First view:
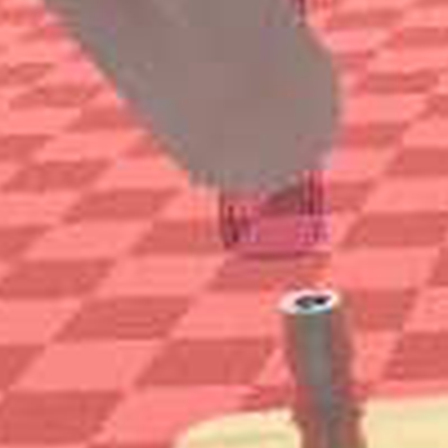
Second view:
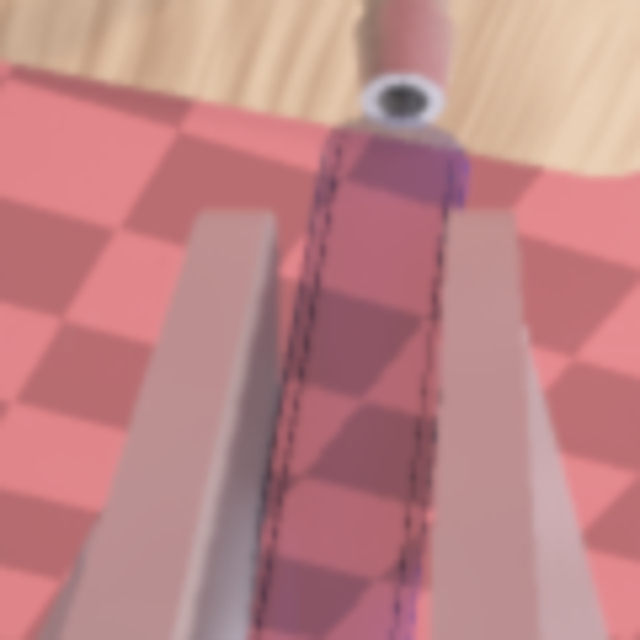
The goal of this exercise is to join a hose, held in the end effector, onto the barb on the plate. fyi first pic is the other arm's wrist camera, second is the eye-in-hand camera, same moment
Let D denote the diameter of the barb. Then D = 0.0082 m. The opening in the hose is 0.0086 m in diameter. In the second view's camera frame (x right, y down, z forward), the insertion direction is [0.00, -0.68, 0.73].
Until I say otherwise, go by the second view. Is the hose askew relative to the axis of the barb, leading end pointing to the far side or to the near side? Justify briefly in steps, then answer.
If it were straight, the hose would be seen about 51° from end-on
It's seen about 54° from end-on
Its tail end leans 54 - 51 = 3° to the far side, so its leading end points to the near side
Answer: near side
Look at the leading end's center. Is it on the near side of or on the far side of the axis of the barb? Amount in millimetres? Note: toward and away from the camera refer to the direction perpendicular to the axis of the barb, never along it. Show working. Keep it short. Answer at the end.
The second view: leading end at (395, 156), barb at (402, 101)
The first view: leading end at (275, 240), barb at (311, 301)
Let g be the gap along the axis, d the offset away from the second view's camera, and s the offset to the right in the second view
s ≈ -0.4 mm
In the second view it looks 4.0 mm out along the axis: 0.76 g + 0.65 d = 4.0
In the first view it looks -2.7 mm across the axis (right is positive): 0.99 d - 0.12 s = -2.7
Solving: g = 7.6 mm, d = -2.8 mm
Answer: 2.8 mm to the near side
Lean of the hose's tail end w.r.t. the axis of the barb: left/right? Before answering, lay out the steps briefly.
Leading end at (395, 156)
30 mm back along its center line: (340, 535)
If it were straight, that would be at (381, 528)
The difference has a component of 41.2 px left
At about 15.77 px/mm, that's 41.2 / 15.77 = 2.6 mm
Its tail end leans asin(2.6 / 30) = 5° that way, so its leading end points right
Answer: left
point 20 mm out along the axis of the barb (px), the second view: (394, 321)
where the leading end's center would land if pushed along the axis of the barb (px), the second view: (398, 77)
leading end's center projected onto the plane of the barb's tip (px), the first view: (285, 306)
